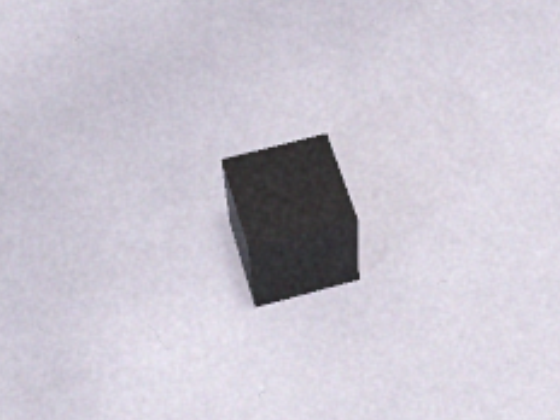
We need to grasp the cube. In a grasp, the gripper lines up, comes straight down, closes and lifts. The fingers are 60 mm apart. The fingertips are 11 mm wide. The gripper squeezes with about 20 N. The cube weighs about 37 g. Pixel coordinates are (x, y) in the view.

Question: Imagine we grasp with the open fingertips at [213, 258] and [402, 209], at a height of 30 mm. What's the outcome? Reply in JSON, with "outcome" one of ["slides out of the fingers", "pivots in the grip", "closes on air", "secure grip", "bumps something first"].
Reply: {"outcome": "secure grip"}
